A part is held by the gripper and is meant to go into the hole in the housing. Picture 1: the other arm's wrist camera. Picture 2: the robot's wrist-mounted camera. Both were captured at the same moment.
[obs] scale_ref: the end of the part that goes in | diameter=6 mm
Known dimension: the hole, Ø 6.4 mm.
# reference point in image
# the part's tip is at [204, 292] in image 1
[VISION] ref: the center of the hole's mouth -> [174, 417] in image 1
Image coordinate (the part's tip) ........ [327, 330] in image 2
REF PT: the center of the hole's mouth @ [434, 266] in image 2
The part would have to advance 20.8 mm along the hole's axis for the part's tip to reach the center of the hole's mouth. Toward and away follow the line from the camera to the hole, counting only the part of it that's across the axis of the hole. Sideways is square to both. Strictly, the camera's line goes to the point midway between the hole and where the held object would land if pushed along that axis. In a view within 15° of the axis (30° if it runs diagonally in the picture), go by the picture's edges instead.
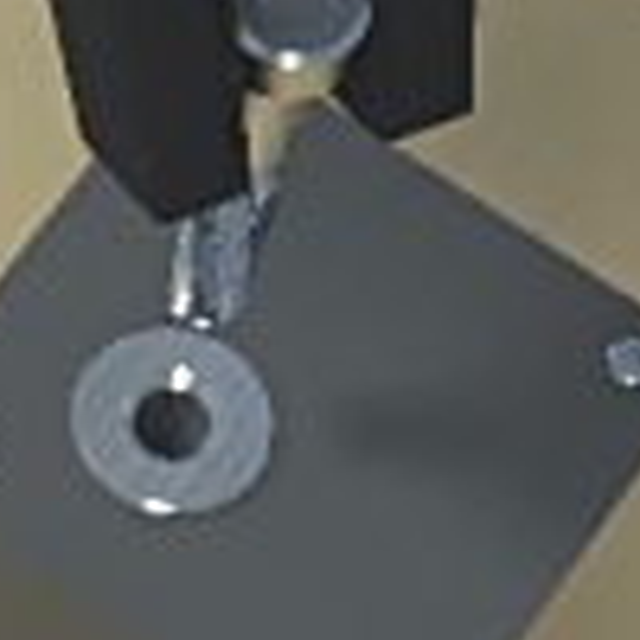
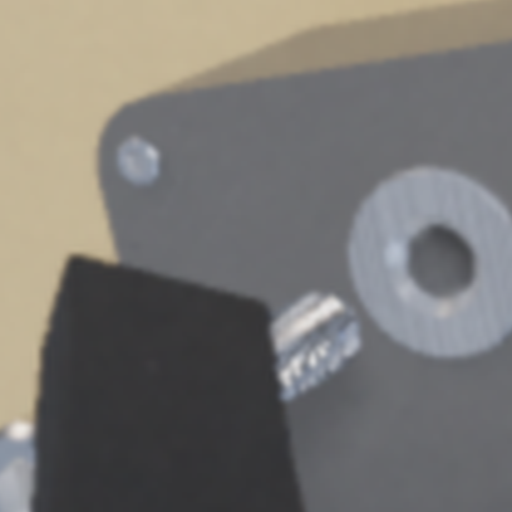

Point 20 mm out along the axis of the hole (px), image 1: [230, 302]
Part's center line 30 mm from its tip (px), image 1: [270, 82]
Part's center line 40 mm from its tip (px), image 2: [31, 497]
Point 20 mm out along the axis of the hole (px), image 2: [313, 340]
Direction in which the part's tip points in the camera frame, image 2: [0.51, -0.28, 0.81]
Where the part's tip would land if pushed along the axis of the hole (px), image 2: [452, 253]
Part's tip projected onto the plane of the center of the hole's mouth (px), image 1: [148, 412]
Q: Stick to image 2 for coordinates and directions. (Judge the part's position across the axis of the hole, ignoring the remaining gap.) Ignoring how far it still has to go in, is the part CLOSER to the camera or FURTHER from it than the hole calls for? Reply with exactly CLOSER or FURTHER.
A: CLOSER
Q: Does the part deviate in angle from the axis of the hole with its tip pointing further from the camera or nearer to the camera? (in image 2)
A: Further
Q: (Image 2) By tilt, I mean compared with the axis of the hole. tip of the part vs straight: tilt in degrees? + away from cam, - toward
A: +4°
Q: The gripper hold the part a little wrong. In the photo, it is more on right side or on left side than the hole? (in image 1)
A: Left side
